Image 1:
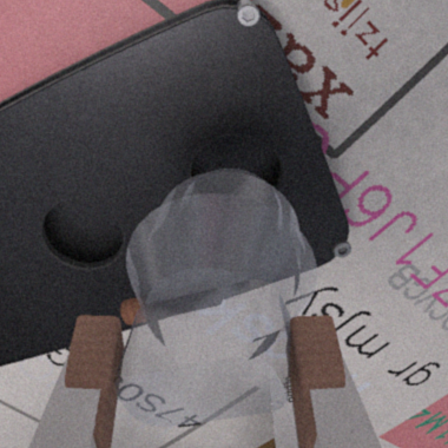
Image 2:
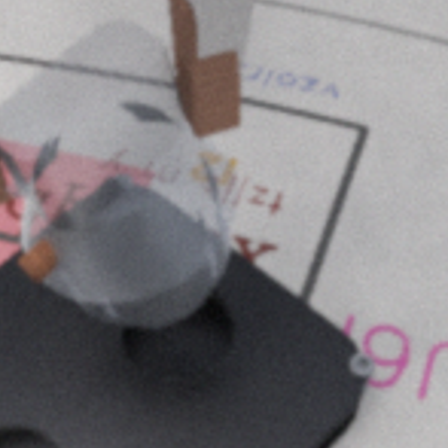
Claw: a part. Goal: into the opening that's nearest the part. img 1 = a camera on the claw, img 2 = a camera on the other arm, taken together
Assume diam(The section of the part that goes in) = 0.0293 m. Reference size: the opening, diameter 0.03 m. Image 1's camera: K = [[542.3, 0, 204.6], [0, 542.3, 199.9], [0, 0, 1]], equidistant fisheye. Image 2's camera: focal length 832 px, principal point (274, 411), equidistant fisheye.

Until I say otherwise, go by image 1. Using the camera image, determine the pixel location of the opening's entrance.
(236, 177)

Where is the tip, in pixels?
(231, 210)

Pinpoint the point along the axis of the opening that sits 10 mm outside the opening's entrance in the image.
(237, 193)

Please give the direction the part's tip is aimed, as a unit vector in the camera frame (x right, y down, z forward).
[0.14, -0.54, 0.83]

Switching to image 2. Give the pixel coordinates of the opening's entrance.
(176, 328)

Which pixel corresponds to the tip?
(157, 276)

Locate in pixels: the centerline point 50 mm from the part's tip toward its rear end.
(98, 141)

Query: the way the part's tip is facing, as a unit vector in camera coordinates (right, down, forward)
[0.11, 0.38, 0.92]

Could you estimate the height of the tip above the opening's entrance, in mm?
22.7 mm

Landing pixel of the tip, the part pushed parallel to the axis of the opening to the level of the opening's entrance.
(165, 325)

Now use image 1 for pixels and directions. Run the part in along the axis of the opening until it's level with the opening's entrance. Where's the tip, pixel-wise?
(228, 172)

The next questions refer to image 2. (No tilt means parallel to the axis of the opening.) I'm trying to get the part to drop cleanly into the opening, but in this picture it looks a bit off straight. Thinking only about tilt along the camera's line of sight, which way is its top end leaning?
Toward the camera

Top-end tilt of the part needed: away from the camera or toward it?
The top end needs tilting 2° away from the camera.

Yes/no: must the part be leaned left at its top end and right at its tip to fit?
no

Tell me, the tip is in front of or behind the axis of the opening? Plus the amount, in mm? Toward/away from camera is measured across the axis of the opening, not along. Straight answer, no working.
Behind, 1.3 mm

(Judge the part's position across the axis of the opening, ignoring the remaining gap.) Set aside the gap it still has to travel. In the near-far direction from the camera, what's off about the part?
It's too far from the camera.
